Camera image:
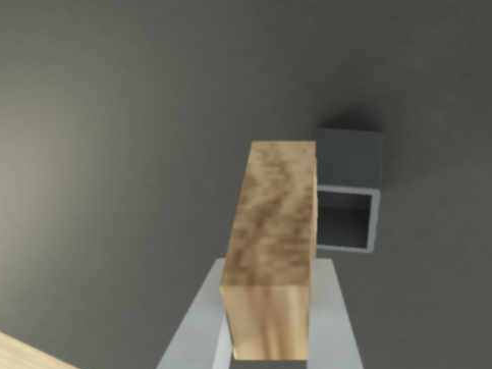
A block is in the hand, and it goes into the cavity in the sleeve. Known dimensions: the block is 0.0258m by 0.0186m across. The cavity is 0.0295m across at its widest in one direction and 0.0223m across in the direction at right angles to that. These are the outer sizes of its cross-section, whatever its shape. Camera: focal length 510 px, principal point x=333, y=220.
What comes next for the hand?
Swing the block's tail end 4° left and 9° away from the camera, pivoting on its tip. Shift the block 19.9 mm right and 26.4 mm away from the camera. Then slide it straight in.
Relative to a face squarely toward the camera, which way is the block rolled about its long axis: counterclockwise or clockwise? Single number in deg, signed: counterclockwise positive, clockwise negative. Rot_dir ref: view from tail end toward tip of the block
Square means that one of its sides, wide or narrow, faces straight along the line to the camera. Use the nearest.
9
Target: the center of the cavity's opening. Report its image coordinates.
x=339, y=220
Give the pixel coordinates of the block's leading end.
x=286, y=175
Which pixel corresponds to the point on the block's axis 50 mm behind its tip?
x=272, y=298
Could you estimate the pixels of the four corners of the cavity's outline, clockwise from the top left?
x=307, y=189, x=372, y=194, x=367, y=249, x=309, y=243
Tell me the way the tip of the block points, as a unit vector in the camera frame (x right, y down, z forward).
[0.00, -0.65, 0.76]
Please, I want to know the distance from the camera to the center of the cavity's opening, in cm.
18.5 cm
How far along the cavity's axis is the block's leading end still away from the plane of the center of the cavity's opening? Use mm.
8.6 mm
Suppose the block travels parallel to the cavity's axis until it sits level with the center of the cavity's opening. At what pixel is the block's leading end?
x=291, y=157
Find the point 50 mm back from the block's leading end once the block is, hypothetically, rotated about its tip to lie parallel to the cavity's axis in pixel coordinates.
x=254, y=314
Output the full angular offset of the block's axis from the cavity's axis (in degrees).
10°
